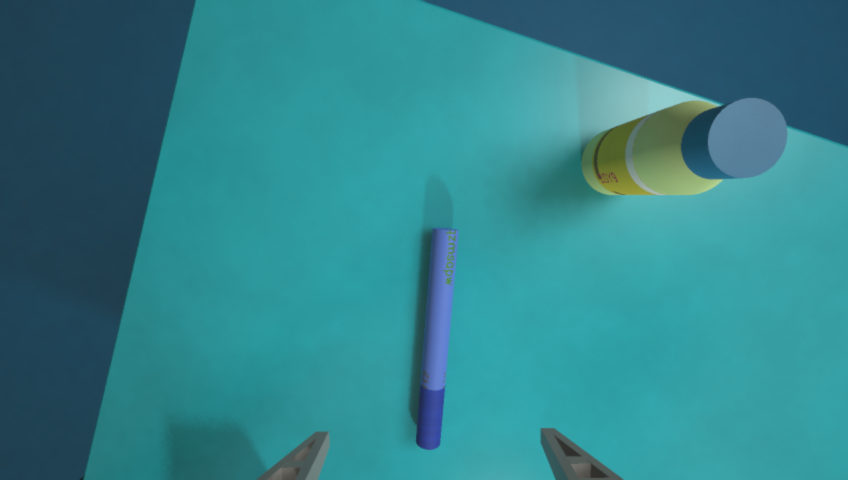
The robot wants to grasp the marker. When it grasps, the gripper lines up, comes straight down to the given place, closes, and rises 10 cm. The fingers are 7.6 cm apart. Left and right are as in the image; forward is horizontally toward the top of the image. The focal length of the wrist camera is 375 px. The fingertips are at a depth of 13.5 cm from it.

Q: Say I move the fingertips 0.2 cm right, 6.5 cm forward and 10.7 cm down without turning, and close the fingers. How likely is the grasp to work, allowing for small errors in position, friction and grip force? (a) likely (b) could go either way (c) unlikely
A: a

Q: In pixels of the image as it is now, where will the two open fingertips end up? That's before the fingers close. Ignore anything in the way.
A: (373, 230) and (496, 227)
